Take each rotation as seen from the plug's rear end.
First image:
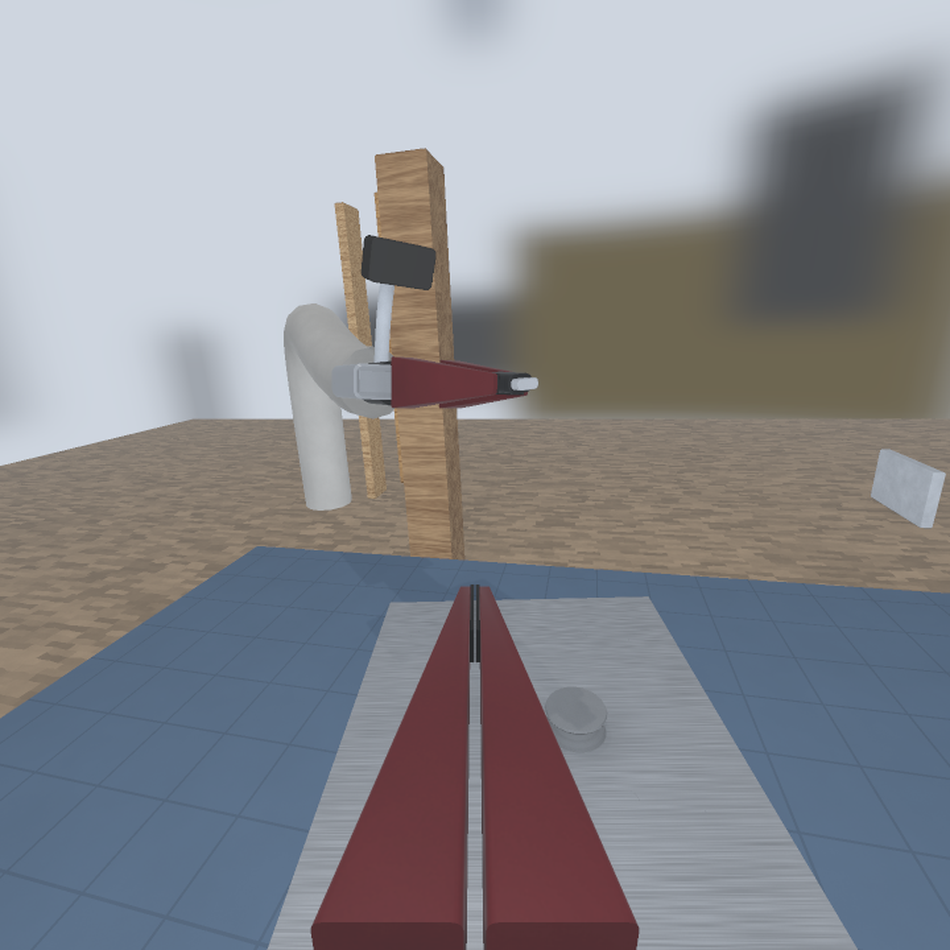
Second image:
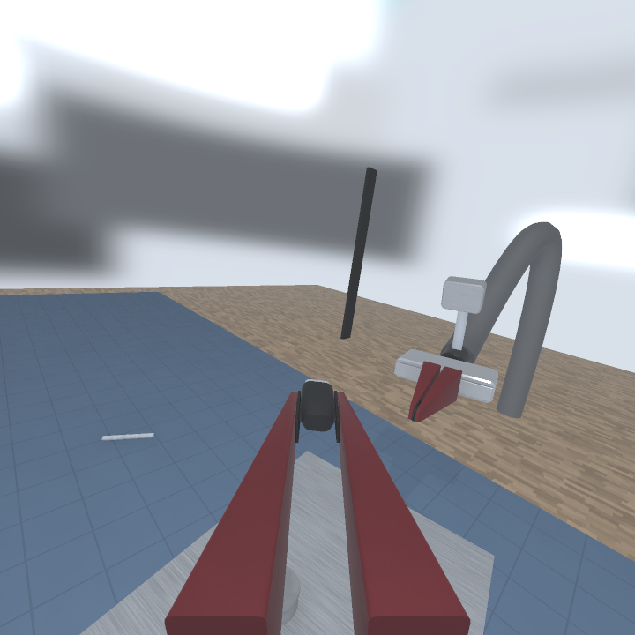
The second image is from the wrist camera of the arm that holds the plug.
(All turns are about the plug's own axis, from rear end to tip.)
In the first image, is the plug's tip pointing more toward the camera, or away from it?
toward
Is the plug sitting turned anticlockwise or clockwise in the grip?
clockwise
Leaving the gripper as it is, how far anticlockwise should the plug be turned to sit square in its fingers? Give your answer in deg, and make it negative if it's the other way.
7
